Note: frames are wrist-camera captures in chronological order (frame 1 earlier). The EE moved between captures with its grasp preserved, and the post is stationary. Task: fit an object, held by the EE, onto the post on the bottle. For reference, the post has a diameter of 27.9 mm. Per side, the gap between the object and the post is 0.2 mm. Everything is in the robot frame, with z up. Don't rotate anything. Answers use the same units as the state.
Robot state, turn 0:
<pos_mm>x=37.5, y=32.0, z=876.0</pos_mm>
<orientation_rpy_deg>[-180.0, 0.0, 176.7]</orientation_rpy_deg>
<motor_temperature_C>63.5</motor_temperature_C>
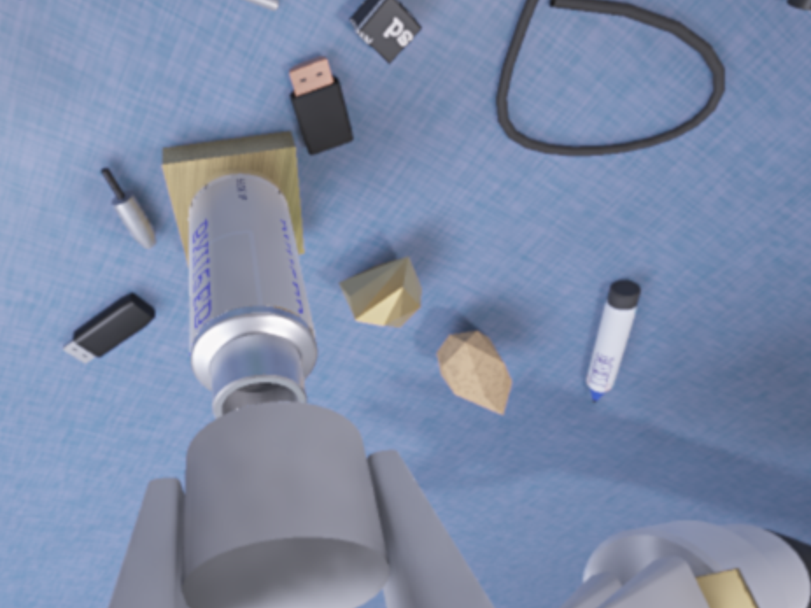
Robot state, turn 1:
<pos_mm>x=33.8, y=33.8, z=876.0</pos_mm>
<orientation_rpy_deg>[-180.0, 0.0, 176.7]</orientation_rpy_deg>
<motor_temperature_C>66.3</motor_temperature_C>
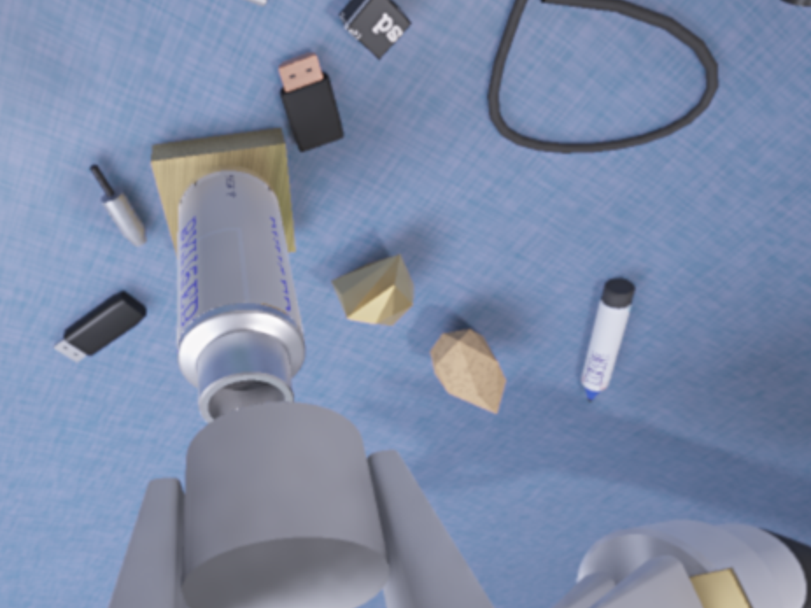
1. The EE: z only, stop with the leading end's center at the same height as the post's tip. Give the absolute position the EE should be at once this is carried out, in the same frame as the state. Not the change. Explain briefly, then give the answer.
Now at x=33.8, y=33.8, z=876.0
Move by x=0.0, y=0.0, z=-47.1
x: 33.8 + 0.0 = 33.8
y: 33.8 + 0.0 = 33.8
z: 876.0 - 47.1 = 828.9
So: x=33.8, y=33.8, z=828.9

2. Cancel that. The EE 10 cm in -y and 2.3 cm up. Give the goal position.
x=33.8, y=-66.2, z=899.0

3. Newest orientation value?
[-180.0, 0.0, 176.7]
